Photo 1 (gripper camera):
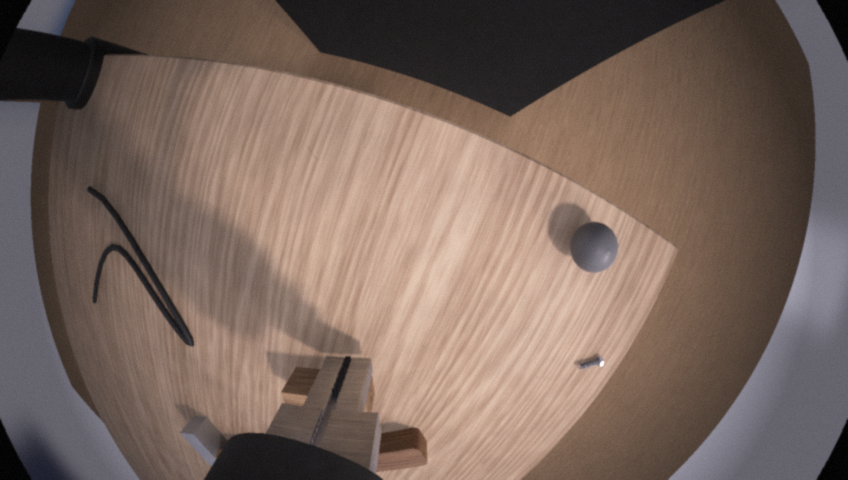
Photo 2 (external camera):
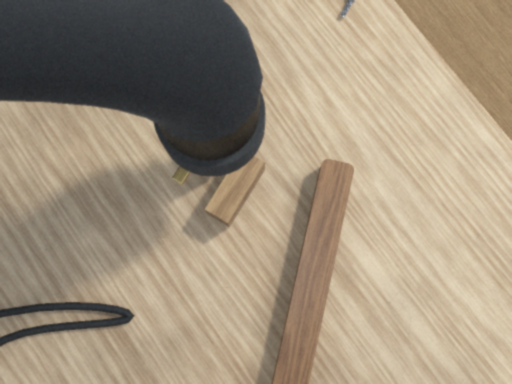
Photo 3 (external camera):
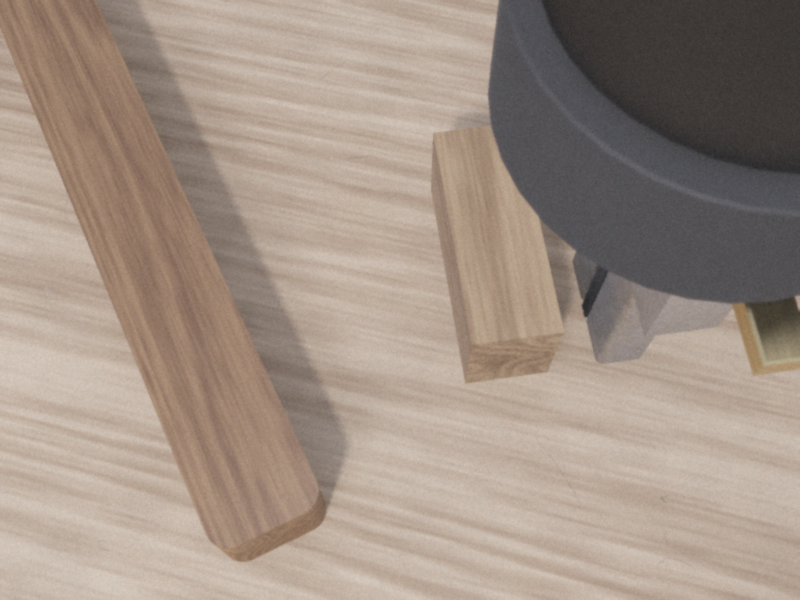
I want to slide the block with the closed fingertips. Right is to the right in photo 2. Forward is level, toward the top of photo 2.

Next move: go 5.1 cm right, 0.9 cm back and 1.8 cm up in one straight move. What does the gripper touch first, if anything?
The block
